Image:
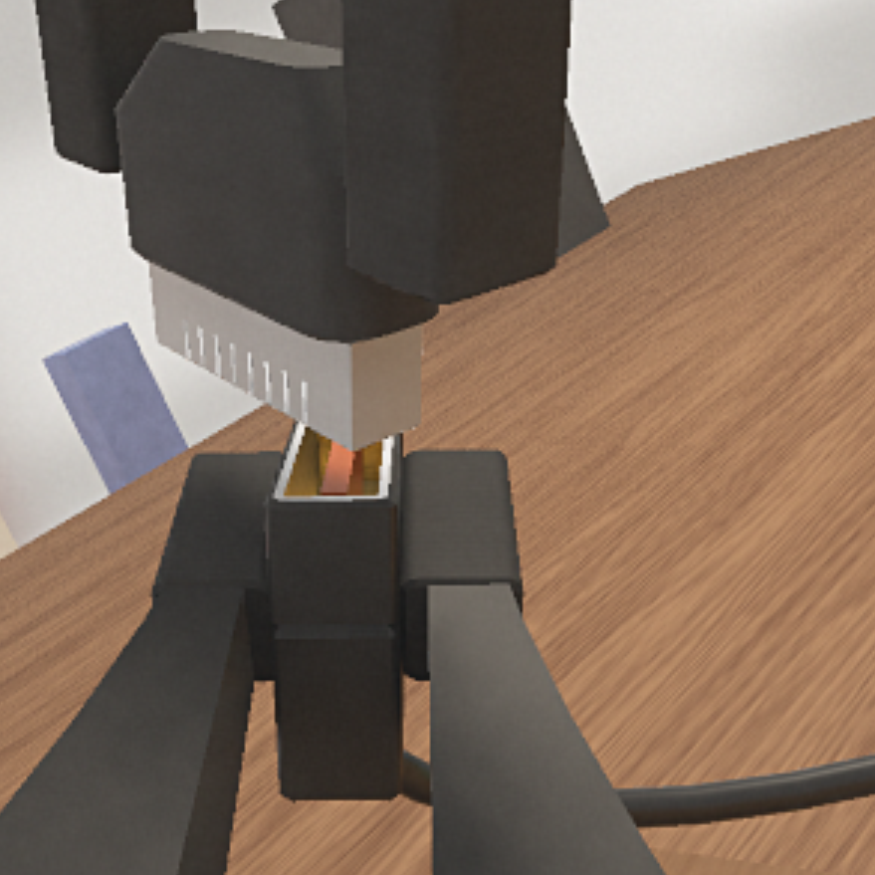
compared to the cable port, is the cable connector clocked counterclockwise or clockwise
counterclockwise
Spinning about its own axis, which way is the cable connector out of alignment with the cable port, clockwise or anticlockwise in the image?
It's out anticlockwise.
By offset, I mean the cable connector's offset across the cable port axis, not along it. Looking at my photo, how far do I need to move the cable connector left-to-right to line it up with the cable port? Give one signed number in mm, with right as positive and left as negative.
+5.3 mm
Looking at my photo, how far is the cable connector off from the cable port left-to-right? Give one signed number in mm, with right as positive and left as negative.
-5.3 mm
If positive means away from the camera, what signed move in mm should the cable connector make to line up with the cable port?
+2.5 mm
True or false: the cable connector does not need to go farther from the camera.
False
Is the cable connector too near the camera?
Yes
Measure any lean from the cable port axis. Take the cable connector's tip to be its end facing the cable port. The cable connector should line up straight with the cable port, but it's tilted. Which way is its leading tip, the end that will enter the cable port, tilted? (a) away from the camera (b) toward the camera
a
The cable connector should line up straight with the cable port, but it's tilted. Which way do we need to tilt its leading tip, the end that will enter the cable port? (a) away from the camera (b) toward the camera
b
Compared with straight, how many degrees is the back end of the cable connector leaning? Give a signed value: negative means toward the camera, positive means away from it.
-10°
